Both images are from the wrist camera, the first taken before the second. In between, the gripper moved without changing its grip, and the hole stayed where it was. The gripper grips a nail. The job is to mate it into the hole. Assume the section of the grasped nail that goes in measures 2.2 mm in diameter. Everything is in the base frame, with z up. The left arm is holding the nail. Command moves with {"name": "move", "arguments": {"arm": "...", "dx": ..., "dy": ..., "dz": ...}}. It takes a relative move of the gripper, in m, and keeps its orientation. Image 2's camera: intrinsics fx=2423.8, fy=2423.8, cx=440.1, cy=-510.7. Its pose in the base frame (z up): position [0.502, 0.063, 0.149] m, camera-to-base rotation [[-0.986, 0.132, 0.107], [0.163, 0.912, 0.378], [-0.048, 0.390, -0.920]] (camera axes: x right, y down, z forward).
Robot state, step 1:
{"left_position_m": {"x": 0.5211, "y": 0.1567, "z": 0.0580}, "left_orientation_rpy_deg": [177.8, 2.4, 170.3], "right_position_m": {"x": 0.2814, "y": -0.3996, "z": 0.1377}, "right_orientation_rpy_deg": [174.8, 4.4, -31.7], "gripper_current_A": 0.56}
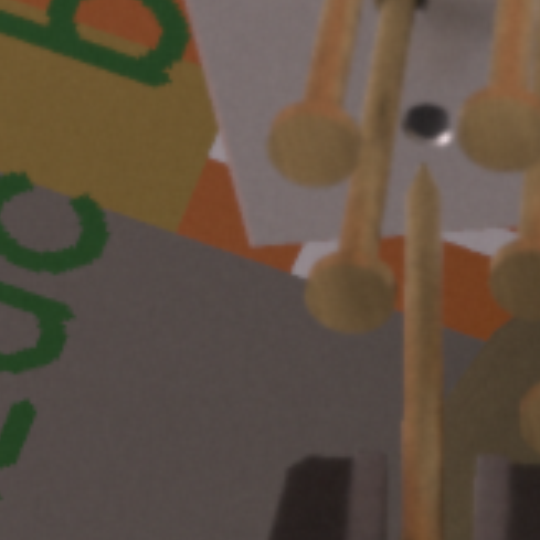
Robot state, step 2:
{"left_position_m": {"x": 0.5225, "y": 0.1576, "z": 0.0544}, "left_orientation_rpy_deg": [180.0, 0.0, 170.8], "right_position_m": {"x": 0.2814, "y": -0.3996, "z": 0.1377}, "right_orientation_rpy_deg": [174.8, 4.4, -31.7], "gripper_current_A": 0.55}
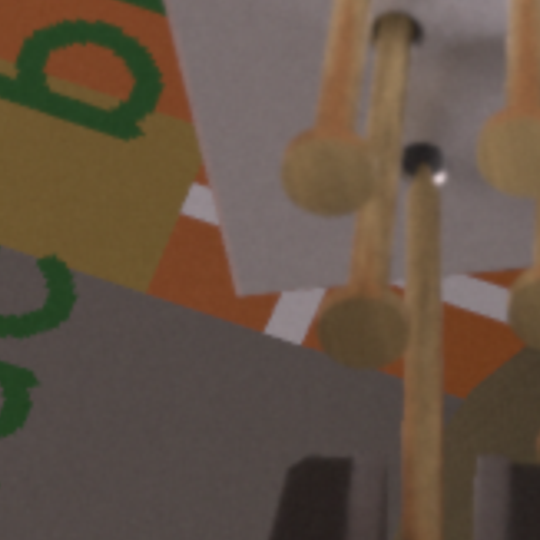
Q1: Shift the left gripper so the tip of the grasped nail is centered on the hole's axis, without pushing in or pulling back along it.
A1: {"name": "move", "arguments": {"arm": "left", "dx": 0.0001, "dy": 0.0002, "dz": 0.0000}}
